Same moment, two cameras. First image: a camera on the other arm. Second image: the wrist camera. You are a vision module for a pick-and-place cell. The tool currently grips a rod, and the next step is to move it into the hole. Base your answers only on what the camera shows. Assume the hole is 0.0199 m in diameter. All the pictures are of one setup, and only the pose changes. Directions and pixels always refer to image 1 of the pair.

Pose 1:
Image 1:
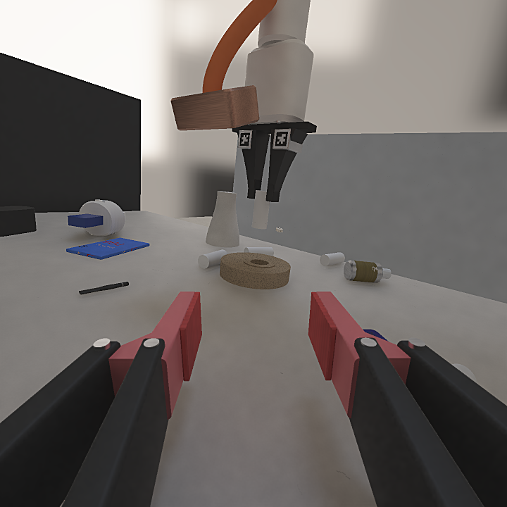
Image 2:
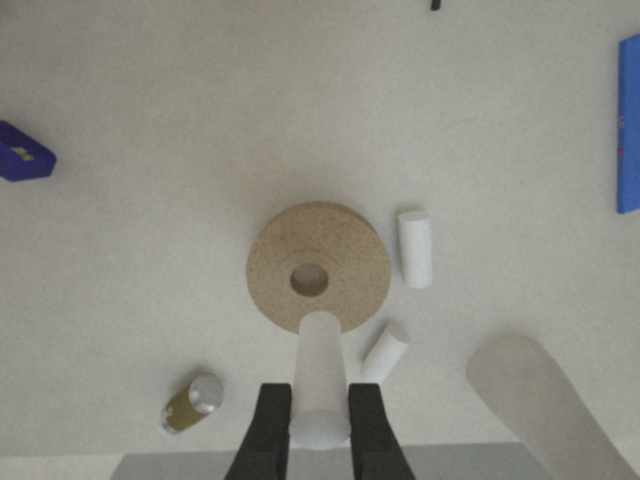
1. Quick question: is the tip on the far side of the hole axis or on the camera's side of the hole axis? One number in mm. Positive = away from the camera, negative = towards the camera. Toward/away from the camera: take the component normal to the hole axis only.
2.8
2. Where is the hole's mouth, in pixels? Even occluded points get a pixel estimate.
(259, 261)

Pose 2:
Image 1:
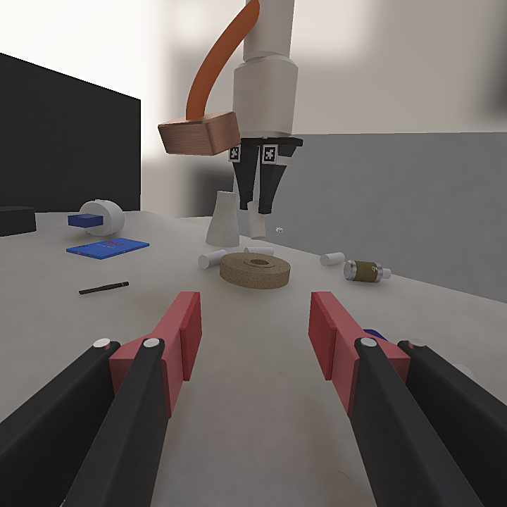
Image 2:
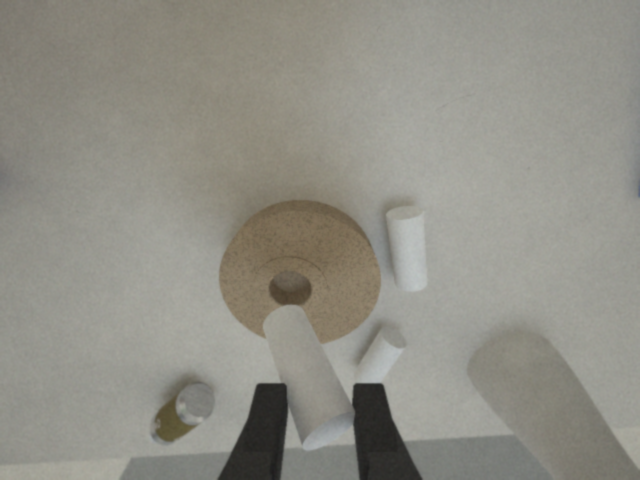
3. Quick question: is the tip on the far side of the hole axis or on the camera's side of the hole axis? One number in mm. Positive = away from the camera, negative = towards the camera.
-4.0
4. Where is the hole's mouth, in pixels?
(259, 261)

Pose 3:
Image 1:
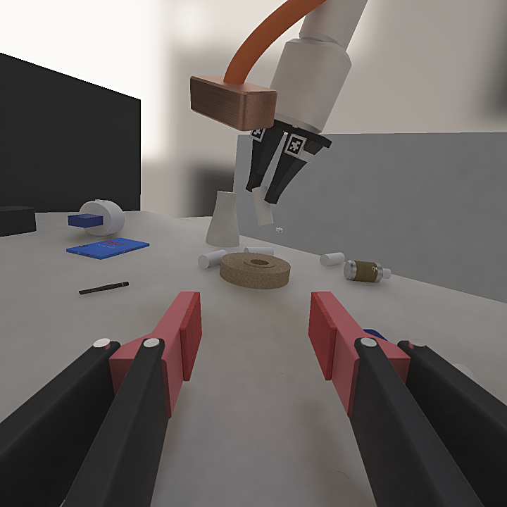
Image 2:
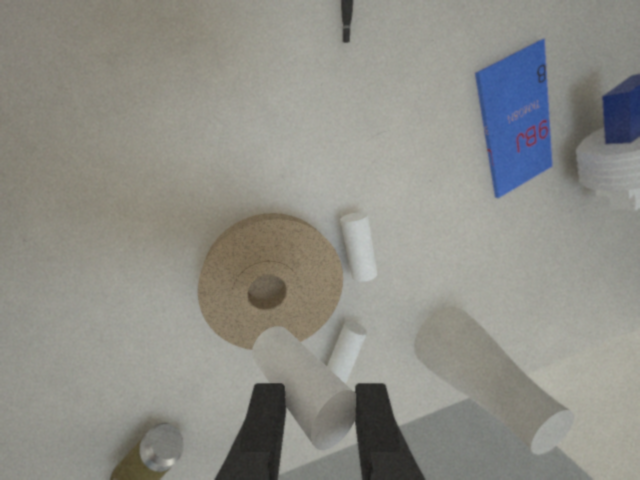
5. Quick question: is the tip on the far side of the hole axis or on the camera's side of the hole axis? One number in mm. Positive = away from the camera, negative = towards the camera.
-1.3
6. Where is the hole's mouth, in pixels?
(259, 261)

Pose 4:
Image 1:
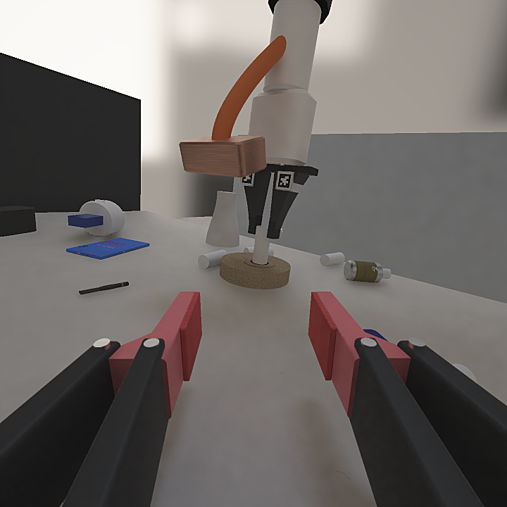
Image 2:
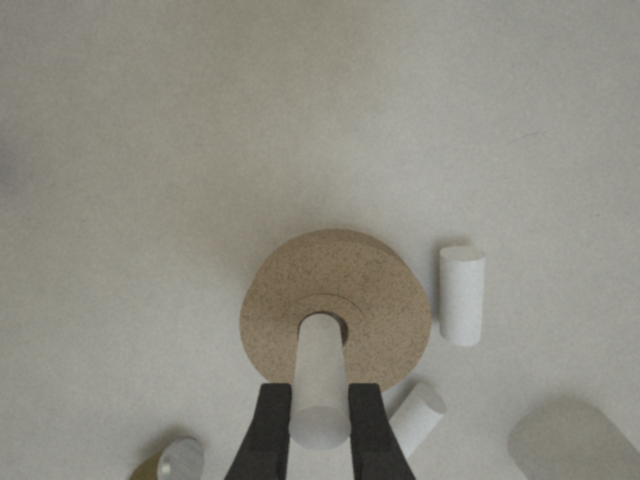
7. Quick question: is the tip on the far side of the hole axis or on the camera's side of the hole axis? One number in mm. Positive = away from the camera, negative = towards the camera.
-1.9
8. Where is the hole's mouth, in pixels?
(259, 261)

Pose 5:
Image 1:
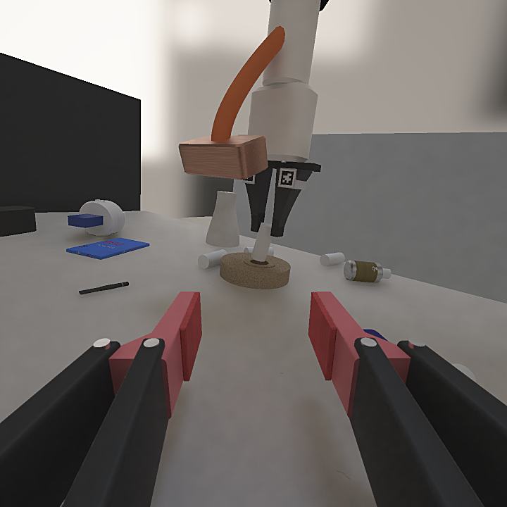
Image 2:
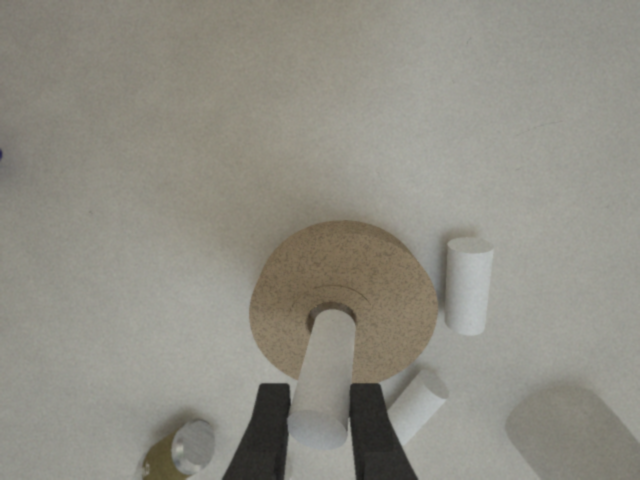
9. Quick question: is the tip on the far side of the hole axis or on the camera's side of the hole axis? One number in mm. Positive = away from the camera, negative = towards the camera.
-1.0
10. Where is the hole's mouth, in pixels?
(259, 261)
